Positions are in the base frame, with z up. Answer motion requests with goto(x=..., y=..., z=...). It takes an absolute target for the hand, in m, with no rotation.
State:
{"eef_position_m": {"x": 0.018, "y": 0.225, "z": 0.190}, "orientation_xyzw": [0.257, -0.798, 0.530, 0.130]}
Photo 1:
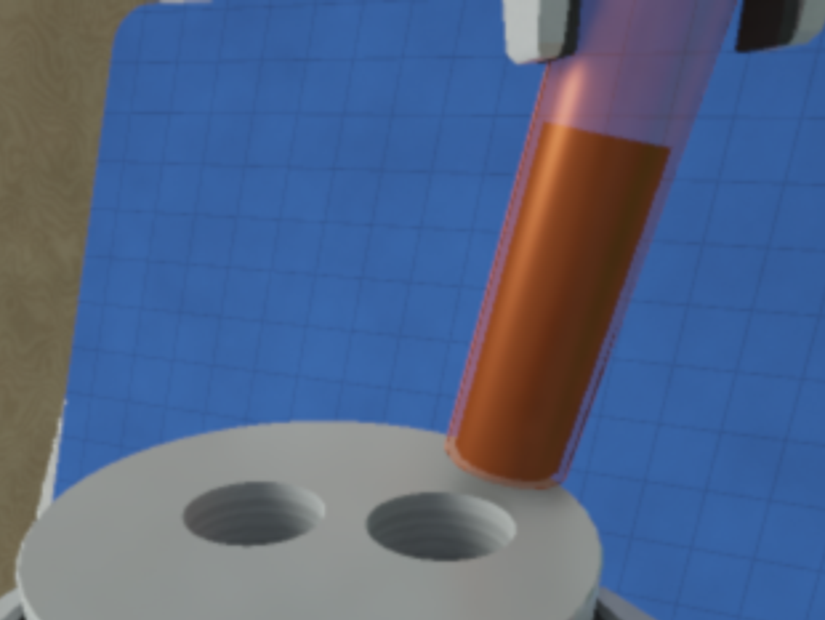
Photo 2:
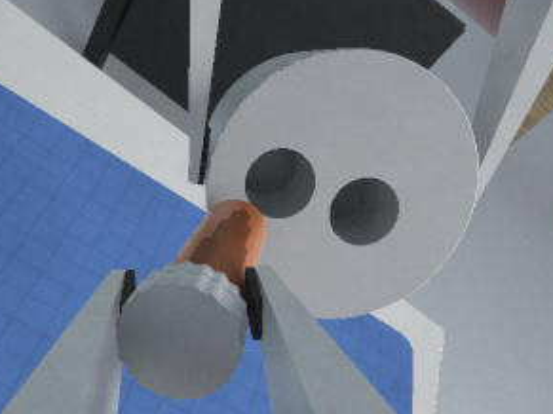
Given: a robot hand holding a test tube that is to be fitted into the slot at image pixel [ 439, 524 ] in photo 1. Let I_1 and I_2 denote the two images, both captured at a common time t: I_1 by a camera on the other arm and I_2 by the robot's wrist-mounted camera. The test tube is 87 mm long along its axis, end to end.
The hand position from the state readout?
{"x": 0.018, "y": 0.225, "z": 0.190}
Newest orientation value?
[0.257, -0.798, 0.530, 0.130]
